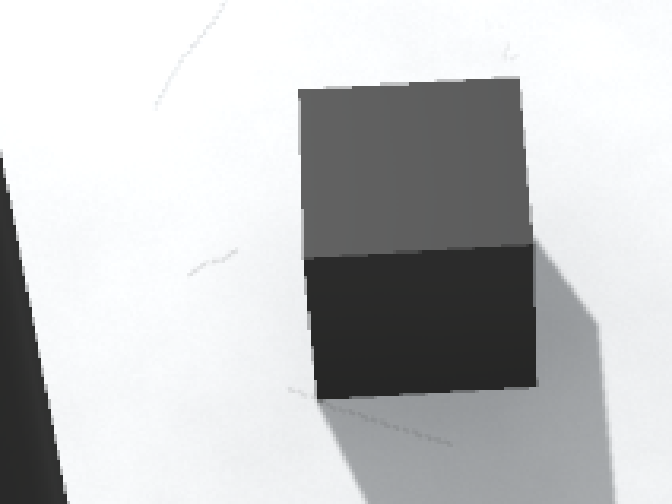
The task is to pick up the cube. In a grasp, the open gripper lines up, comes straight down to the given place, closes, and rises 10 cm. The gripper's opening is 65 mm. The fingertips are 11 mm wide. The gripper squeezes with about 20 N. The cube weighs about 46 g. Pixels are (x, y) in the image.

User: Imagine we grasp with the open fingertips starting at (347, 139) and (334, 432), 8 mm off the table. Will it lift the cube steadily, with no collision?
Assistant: Yes.
